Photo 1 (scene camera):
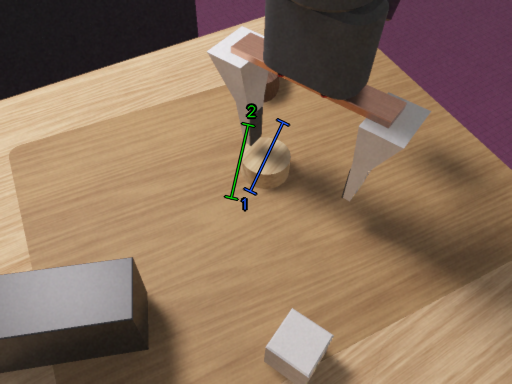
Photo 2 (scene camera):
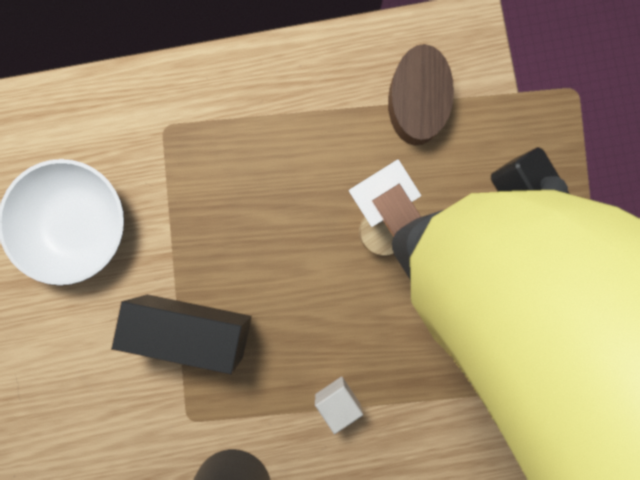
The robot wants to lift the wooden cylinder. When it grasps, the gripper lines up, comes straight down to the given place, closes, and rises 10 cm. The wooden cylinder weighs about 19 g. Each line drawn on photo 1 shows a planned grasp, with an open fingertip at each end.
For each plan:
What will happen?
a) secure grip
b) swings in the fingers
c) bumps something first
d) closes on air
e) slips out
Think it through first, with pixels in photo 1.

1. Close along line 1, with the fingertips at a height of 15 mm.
Open fingertips: (250, 191) and (283, 122)
Way in: clear.
The fingers overlap it by 6 mm from their tips.
Width at the pads: 44 mm
Once gripped, the pads press on it head-on.
Weight: about 19 g
Center of mass: (265, 162), 0 mm horizontally from the middle of where it's gripped
The pads can hold that.
Answer: a
